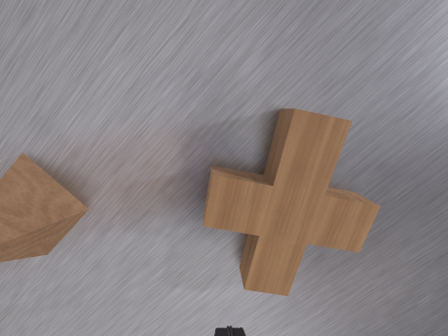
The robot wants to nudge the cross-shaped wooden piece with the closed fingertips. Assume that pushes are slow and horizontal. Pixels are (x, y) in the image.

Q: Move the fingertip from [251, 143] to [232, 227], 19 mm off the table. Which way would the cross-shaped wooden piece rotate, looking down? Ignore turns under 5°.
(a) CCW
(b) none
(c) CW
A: a
